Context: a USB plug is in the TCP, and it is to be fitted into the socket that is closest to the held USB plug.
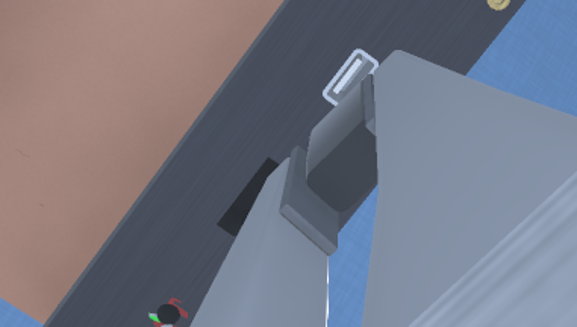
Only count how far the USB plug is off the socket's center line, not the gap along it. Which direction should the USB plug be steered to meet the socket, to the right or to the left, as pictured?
It should be steered to the left.

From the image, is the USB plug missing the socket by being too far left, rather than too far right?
No

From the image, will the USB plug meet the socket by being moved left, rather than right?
Yes

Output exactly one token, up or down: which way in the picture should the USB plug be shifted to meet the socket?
down

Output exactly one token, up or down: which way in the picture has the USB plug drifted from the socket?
up

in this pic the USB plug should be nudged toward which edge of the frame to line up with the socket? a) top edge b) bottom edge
b

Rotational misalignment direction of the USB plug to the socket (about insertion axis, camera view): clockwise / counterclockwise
clockwise
